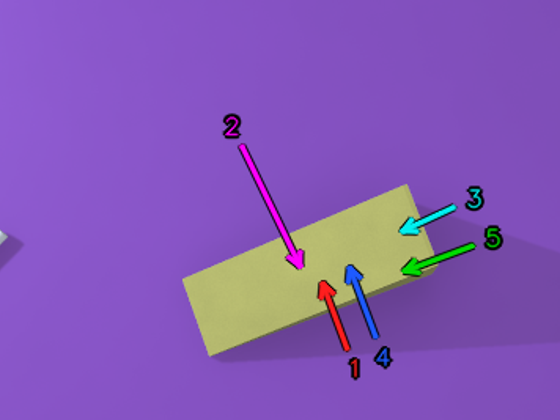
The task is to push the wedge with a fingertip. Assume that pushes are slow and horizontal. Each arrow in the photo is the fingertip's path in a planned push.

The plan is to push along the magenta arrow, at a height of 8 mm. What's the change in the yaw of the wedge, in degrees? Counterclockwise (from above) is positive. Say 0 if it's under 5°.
17

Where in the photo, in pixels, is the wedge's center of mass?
[337, 262]

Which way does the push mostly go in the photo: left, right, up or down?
down
